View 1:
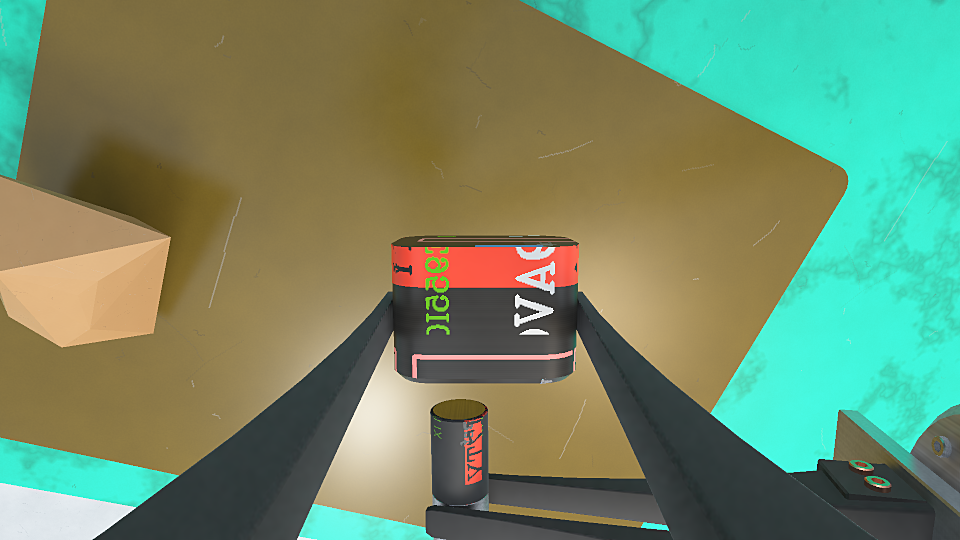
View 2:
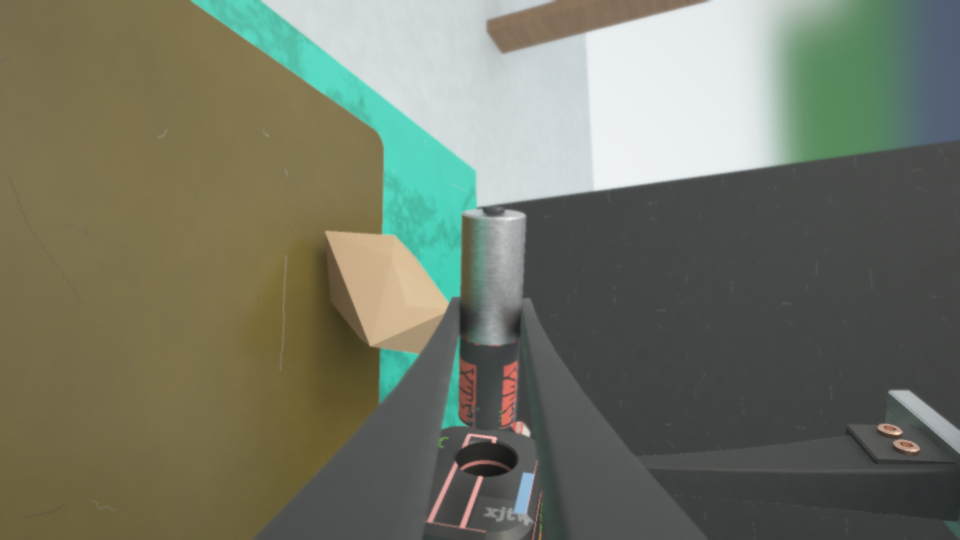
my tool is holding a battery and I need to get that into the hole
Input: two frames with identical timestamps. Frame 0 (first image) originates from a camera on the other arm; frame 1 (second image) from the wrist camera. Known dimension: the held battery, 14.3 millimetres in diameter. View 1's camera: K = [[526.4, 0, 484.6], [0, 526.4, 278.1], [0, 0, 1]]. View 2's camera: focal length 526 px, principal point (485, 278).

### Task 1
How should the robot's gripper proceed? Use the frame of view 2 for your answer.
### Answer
It's lined up and straight, so slide it straight in.
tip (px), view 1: (459, 408)
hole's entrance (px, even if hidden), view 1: (459, 365)
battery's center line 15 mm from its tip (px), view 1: (460, 465)
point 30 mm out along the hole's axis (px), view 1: (460, 479)
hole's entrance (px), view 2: (486, 457)
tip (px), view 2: (487, 416)
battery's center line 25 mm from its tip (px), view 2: (490, 319)
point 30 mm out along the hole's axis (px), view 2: (488, 344)
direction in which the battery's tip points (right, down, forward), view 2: [-0.03, 0.97, 0.26]
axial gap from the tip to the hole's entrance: 11.2 mm
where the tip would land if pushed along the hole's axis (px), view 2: (486, 456)
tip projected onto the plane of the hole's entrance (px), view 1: (458, 365)
